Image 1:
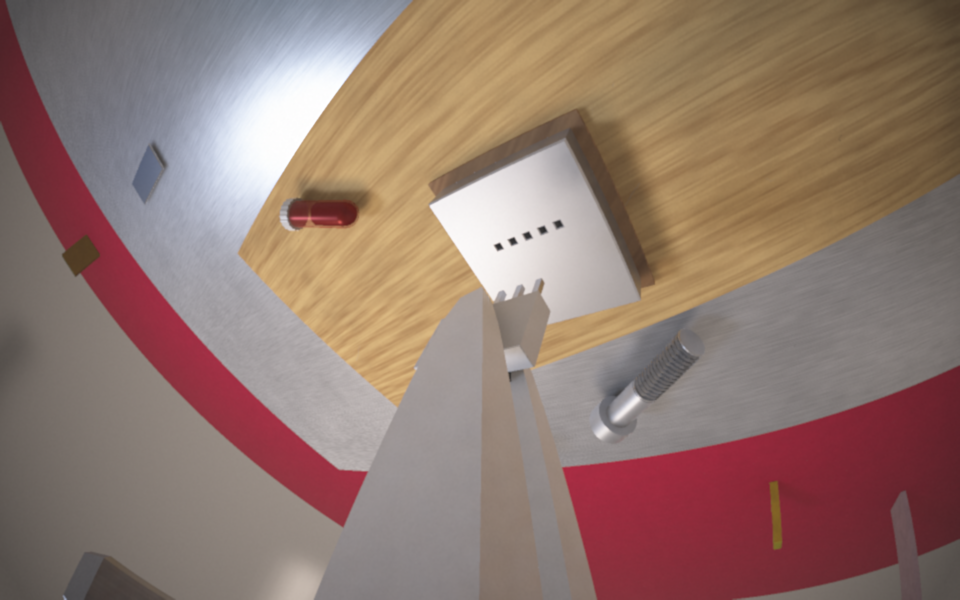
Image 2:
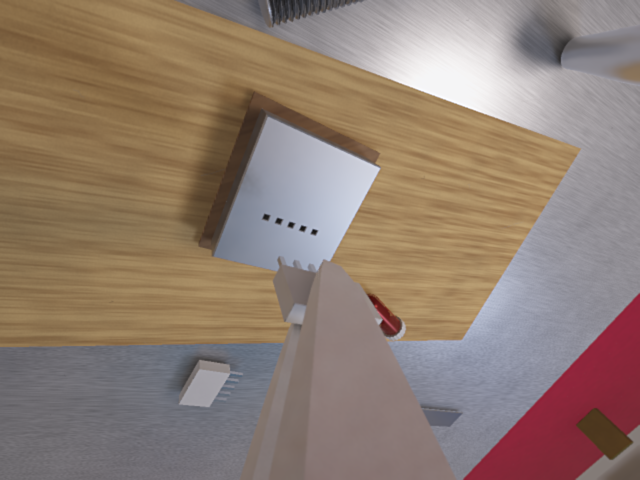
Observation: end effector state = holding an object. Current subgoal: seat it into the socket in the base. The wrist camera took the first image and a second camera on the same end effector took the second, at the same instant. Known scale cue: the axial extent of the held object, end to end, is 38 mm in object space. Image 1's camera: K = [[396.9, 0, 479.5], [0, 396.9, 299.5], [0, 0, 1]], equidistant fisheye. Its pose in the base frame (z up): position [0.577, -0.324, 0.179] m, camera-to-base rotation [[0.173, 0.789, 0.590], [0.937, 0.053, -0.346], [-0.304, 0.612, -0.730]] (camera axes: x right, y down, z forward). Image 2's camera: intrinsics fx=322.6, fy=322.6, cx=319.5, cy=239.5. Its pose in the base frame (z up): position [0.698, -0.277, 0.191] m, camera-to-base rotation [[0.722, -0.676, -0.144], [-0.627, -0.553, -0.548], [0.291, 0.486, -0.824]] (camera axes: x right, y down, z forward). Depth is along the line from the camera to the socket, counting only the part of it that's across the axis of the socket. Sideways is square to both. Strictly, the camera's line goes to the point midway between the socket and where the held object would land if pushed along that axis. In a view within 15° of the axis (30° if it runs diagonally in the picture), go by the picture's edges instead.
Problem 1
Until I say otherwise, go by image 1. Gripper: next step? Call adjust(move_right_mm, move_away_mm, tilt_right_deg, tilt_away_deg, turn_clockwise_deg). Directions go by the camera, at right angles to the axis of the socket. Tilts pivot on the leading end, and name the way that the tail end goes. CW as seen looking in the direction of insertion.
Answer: adjust(0.0, 0.2, 0, 0, 0)
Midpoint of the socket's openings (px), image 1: (527, 236)
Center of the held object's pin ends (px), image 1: (502, 293)
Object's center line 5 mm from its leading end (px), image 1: (499, 301)
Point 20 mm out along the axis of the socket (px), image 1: (517, 259)
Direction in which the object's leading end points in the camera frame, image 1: [0.31, -0.61, 0.73]
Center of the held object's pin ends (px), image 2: (310, 265)
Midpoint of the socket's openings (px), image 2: (291, 225)
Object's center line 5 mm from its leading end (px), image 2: (313, 271)
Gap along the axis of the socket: 43.8 mm
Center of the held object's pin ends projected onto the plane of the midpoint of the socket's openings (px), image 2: (290, 225)
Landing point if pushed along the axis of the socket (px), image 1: (527, 235)
